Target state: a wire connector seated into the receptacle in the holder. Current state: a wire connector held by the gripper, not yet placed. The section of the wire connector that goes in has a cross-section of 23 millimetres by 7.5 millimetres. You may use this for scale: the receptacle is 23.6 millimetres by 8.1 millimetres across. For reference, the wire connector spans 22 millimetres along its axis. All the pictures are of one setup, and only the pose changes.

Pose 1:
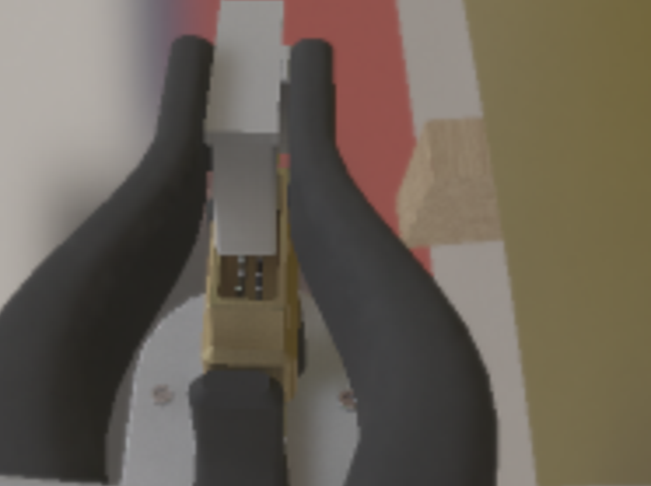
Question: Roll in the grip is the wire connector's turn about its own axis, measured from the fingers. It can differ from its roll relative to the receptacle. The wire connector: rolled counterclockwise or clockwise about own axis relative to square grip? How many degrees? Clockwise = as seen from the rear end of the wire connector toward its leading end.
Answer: 0°
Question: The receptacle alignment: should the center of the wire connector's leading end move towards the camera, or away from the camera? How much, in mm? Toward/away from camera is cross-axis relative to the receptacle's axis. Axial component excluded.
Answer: 0 mm
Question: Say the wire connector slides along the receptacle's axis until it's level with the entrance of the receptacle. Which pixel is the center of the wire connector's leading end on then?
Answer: (251, 232)
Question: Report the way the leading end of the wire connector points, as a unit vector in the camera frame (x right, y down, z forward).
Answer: [-0.02, 0.77, 0.64]

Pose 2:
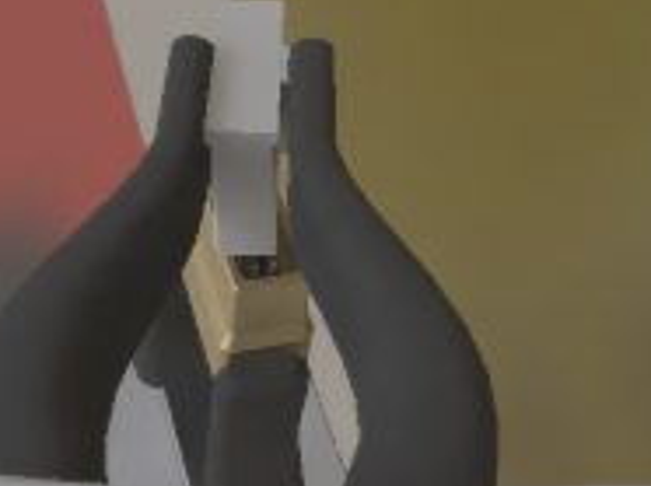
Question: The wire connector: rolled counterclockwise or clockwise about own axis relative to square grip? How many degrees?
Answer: 0°
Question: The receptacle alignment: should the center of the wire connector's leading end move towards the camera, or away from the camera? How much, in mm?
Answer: 0 mm
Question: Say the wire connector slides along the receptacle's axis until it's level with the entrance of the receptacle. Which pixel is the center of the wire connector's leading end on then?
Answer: (247, 212)
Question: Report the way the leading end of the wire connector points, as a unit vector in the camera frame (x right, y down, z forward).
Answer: [-0.02, 0.77, 0.64]

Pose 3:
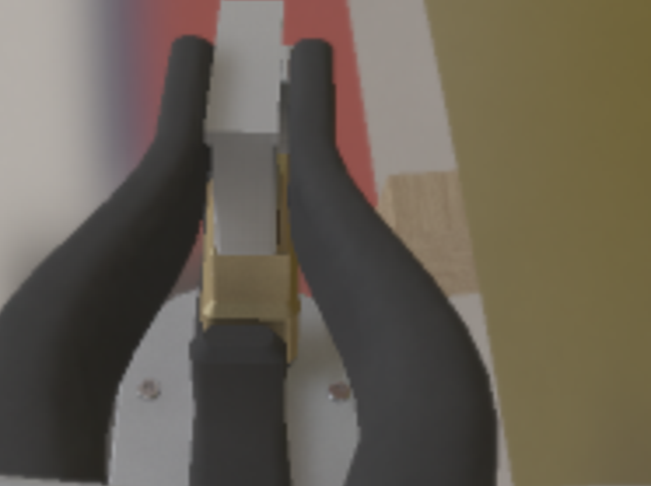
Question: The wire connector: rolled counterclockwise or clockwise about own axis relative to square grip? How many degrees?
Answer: 0°
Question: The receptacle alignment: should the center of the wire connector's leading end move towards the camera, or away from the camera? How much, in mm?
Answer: 5 mm away
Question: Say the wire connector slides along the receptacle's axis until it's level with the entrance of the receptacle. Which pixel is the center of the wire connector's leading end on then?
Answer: (250, 208)
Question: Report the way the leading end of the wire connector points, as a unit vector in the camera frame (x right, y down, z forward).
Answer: [-0.02, 0.77, 0.64]
